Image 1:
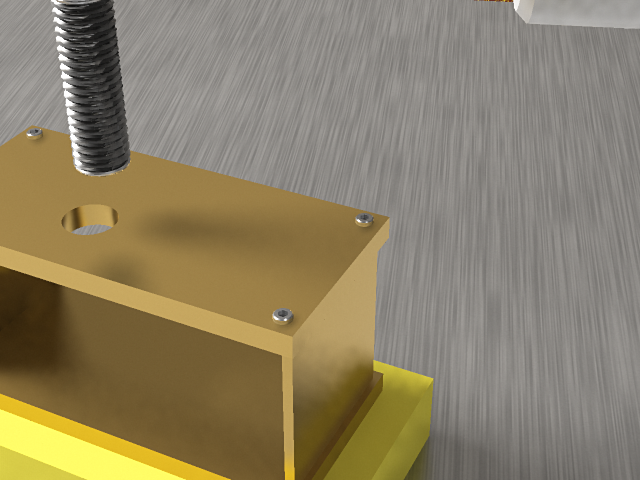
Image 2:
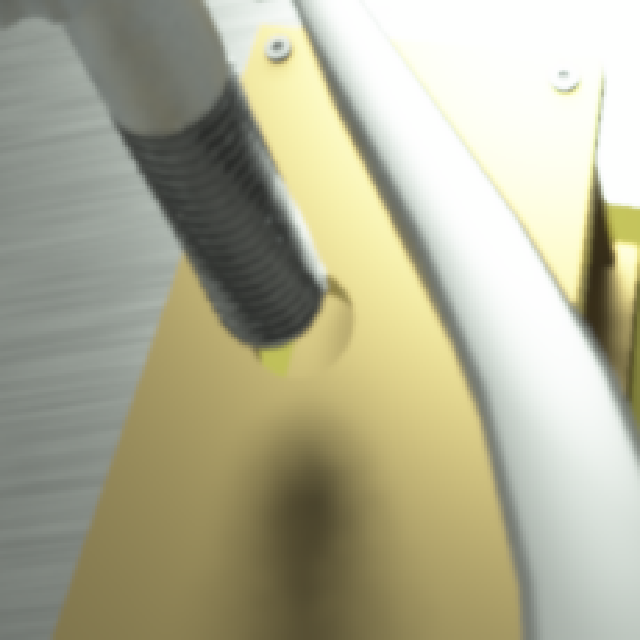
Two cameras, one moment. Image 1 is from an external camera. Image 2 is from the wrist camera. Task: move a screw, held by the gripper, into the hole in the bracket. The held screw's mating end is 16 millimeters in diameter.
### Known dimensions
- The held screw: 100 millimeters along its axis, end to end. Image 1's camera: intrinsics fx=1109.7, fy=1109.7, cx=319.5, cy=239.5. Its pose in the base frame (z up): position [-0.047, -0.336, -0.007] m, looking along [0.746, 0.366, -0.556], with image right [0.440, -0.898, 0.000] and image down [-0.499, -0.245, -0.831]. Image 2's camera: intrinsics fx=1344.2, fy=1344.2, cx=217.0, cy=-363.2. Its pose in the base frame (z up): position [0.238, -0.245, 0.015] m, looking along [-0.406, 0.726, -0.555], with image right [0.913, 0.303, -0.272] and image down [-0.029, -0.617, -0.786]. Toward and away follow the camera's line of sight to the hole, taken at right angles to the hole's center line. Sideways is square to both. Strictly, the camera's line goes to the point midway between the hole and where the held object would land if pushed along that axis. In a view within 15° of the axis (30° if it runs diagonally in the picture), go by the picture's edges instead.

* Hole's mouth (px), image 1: (90, 219)
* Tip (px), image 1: (102, 163)
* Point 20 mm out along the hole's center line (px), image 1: (81, 158)
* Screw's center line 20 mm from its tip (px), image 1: (94, 98)
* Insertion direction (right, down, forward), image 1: [0.00, 0.83, 0.56]
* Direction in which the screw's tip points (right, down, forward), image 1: [0.00, 0.83, 0.56]
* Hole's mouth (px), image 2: (301, 322)
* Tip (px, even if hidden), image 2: (271, 294)
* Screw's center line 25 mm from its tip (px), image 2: (223, 194)
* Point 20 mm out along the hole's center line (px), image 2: (267, 250)
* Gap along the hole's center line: 19 mm
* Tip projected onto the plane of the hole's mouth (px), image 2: (304, 361)
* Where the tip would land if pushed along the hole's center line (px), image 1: (109, 220)

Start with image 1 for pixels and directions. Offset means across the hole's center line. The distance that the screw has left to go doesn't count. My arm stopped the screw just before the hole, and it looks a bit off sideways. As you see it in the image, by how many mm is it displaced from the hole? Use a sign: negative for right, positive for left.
-5 mm

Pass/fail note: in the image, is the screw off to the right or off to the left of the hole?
Off to the right

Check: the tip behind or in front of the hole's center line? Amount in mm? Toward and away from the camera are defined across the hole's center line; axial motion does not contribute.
2 mm in front

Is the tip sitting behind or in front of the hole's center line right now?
In front

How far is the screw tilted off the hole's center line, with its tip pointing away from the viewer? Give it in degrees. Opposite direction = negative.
0
